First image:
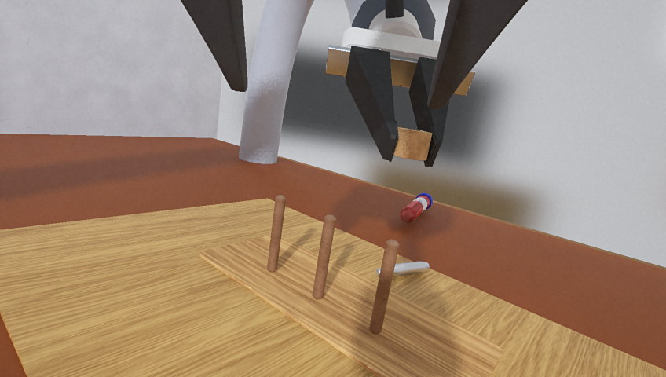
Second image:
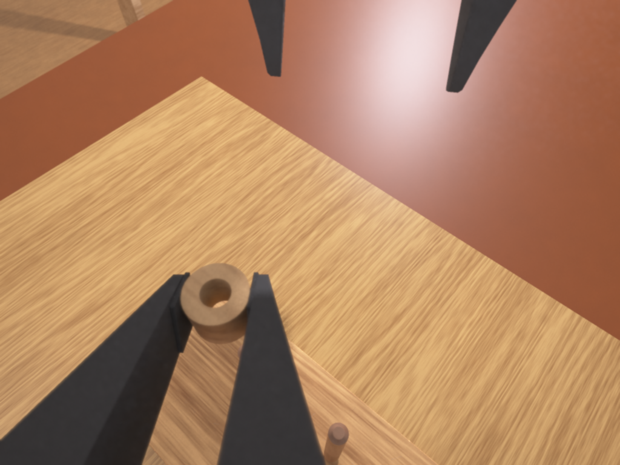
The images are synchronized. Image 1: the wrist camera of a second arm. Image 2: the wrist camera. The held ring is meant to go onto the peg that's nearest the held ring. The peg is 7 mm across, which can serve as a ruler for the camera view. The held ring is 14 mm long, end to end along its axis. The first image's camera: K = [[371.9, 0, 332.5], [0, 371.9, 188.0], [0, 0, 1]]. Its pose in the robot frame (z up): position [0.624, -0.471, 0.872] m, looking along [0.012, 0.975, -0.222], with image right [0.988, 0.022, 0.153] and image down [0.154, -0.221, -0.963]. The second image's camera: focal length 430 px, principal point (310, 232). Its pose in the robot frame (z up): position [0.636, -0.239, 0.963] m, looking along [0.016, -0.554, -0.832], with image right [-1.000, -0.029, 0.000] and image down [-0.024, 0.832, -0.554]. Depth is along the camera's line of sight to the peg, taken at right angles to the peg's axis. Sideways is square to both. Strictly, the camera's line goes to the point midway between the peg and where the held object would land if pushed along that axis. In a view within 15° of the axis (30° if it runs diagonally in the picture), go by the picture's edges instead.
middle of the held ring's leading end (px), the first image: (409, 157)
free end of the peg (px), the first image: (393, 240)
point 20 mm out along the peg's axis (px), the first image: (400, 203)
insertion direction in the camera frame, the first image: [-0.15, 0.96, 0.22]
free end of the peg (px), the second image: (246, 350)
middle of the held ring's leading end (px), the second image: (224, 314)
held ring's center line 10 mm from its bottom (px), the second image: (217, 298)
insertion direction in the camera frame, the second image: [0.00, 0.55, 0.83]
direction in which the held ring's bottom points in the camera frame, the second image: [0.00, 0.55, 0.83]
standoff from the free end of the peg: 0.043 m
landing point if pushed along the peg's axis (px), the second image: (244, 361)
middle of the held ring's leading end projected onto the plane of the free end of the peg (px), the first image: (392, 238)

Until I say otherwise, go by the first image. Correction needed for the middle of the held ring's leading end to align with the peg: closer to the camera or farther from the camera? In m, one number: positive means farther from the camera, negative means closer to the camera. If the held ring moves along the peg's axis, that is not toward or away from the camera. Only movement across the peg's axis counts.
-0.004

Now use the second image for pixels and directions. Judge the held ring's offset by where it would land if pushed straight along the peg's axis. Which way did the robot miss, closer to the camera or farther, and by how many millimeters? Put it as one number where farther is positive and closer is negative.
-3 mm
